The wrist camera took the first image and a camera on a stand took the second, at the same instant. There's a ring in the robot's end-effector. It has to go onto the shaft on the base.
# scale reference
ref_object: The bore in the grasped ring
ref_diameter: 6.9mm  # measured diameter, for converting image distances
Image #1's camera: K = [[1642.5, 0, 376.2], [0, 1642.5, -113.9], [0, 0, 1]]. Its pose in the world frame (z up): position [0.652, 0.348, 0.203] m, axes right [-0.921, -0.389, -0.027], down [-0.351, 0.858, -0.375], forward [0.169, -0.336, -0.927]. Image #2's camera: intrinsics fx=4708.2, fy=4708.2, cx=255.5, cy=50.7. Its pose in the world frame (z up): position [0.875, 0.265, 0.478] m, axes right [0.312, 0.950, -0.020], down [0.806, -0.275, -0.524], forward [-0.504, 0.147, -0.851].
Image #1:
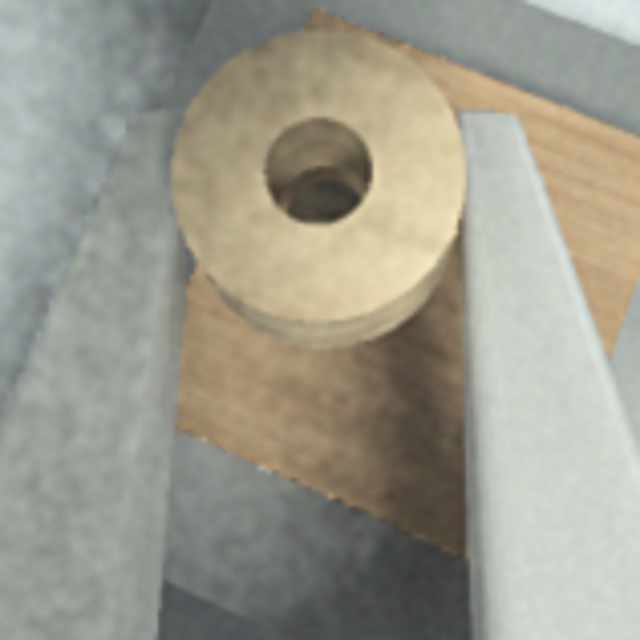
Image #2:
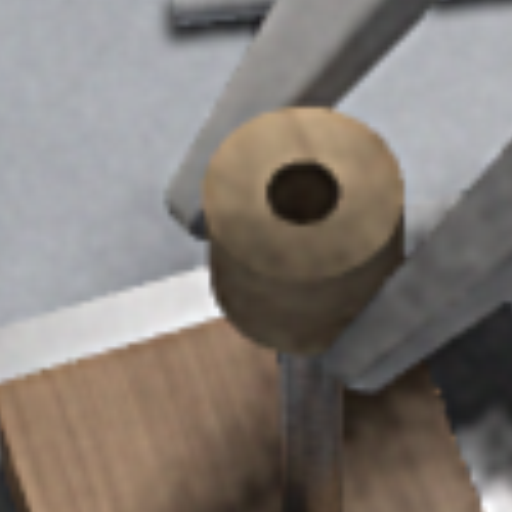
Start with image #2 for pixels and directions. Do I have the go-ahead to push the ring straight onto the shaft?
Yes. It's lined up and straight, so push it straight on.
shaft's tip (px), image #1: [327, 223]
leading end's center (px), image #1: [325, 213]
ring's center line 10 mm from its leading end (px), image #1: [320, 185]
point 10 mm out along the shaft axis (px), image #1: [319, 196]
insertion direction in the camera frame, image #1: [0.03, 0.38, 0.93]
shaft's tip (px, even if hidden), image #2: [308, 287]
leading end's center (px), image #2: [307, 271]
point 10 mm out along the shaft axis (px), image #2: [307, 236]
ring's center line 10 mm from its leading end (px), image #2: [304, 217]
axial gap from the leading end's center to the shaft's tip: 0.0034 m
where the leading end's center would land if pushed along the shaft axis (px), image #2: [307, 288]
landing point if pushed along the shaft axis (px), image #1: [327, 222]
